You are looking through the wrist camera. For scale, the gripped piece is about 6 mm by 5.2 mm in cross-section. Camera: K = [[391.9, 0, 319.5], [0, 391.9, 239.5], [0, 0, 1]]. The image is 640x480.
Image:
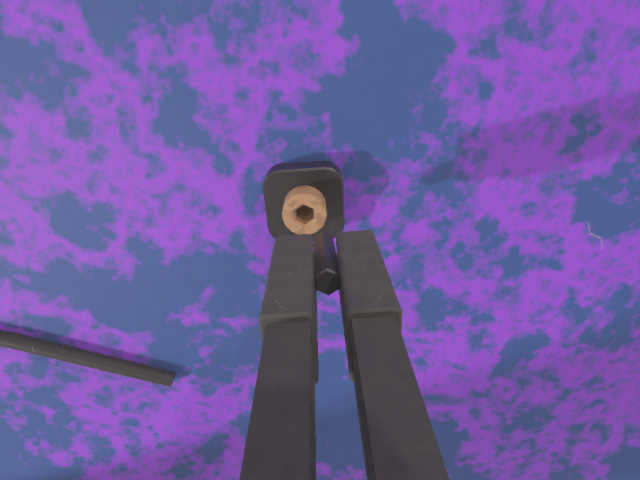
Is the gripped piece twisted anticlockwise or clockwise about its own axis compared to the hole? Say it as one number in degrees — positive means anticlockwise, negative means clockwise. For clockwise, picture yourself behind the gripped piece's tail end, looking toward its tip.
0.0

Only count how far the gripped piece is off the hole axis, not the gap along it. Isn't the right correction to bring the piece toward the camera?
Yes

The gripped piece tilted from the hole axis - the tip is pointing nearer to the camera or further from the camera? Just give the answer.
further

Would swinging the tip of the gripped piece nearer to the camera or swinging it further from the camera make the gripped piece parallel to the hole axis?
nearer
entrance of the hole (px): (304, 215)
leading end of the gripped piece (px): (323, 240)
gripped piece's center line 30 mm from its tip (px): (327, 281)
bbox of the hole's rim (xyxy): [294, 205, 314, 224]
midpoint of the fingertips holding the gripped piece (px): (325, 261)
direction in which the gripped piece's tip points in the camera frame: [-0.02, -0.27, 0.96]
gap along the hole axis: 11 mm
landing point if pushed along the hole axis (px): (322, 225)
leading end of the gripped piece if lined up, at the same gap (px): (303, 229)
